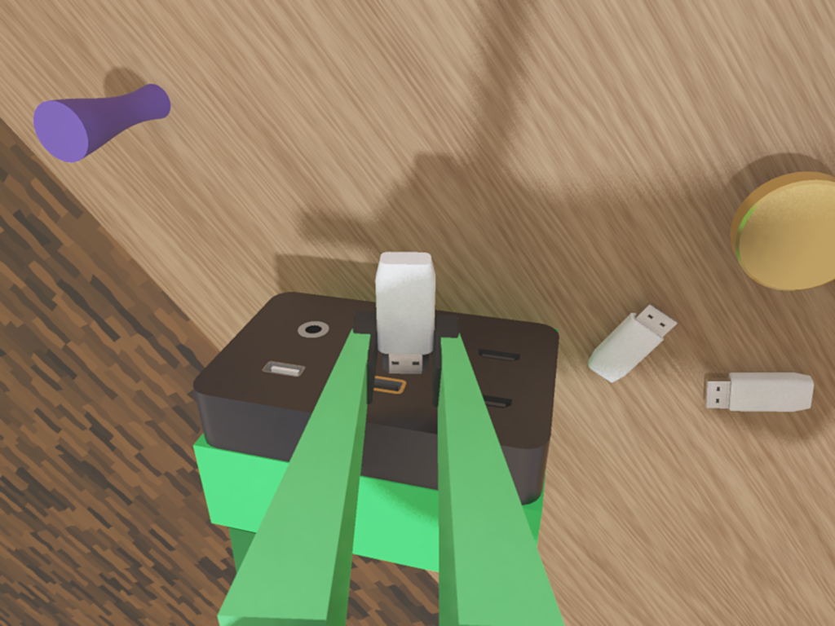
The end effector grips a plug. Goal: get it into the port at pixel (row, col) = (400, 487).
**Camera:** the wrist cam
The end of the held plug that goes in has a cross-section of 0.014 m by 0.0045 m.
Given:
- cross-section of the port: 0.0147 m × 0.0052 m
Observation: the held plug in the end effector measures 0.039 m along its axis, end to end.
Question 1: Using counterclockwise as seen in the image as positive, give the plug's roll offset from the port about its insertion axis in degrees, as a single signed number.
13

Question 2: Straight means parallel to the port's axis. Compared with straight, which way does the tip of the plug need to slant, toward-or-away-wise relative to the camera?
Toward the camera

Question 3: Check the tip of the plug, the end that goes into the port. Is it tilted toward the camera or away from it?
Away from it

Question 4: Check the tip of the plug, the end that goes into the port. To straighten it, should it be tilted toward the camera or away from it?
Toward the camera

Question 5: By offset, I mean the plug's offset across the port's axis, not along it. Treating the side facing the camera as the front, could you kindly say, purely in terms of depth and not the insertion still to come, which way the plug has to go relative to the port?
Toward the front

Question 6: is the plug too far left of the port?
yes

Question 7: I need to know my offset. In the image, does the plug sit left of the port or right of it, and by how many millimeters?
Left of it, 25.7 mm
